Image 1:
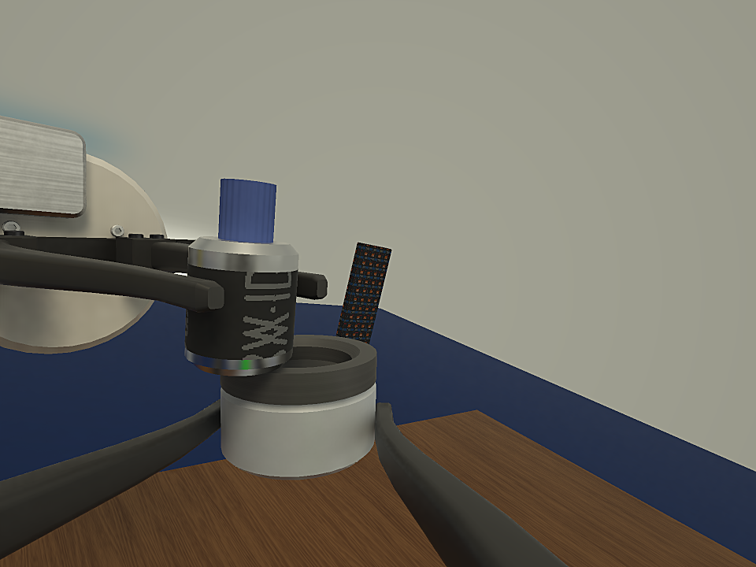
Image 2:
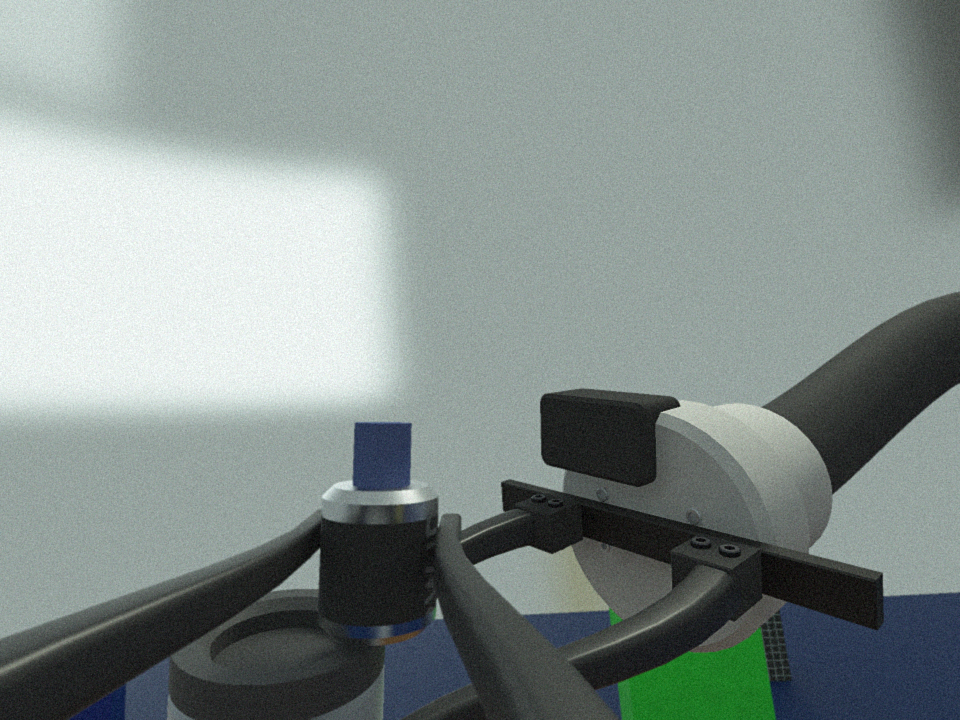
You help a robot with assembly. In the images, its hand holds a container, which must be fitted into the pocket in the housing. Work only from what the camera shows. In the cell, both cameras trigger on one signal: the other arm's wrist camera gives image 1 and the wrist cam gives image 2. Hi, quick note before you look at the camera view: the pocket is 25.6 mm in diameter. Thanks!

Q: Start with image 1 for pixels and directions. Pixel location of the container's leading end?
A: (239, 361)

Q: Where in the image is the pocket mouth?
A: (300, 350)

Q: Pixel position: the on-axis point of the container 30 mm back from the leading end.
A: (247, 223)

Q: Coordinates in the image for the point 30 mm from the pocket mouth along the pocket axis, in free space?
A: (301, 229)

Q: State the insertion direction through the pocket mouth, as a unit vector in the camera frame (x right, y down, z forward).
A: [-0.02, 1.00, 0.10]

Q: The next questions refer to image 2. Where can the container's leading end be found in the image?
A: (377, 625)

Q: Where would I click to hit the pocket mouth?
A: (284, 628)

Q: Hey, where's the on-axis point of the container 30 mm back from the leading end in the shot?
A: (382, 466)

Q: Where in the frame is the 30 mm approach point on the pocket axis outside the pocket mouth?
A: (290, 469)

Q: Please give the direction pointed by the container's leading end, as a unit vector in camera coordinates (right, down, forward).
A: [-0.01, 1.00, -0.09]

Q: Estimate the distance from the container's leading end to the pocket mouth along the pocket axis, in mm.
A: 0.8 mm

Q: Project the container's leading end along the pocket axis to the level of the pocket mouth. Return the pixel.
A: (377, 629)

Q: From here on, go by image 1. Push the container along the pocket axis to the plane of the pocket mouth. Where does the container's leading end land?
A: (239, 365)

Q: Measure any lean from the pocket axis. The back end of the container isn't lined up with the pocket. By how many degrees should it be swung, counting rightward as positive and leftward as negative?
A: -3°

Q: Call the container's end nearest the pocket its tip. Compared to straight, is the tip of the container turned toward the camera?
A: No

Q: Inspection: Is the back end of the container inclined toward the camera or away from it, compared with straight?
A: The back end is inclined 3° toward the camera.

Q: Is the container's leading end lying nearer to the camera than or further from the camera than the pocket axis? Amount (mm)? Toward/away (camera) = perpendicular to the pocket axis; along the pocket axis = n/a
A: Nearer, 10.9 mm
